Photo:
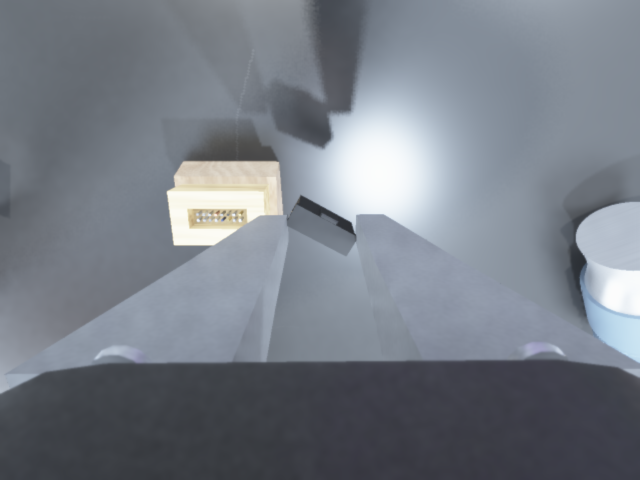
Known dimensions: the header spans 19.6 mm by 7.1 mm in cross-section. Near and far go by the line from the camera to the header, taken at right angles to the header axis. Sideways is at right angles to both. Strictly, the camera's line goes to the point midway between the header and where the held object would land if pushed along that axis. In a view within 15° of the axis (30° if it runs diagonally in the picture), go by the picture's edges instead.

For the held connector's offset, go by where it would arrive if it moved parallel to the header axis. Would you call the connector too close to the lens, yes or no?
Yes
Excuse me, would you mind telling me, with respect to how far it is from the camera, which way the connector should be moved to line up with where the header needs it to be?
Farther from the camera
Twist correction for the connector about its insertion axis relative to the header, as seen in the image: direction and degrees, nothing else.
counterclockwise 29.0°
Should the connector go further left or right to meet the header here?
left
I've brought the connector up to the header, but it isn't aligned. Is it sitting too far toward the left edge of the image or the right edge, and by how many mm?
The right edge, 29.9 mm
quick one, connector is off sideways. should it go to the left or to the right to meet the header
to the left
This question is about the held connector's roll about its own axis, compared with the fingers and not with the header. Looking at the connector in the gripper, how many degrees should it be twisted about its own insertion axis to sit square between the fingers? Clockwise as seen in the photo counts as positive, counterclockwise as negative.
-29.6°
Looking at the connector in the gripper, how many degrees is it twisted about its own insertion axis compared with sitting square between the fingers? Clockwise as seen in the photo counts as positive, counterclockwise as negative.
29.6°
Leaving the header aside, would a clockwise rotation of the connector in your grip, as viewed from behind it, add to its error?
Yes
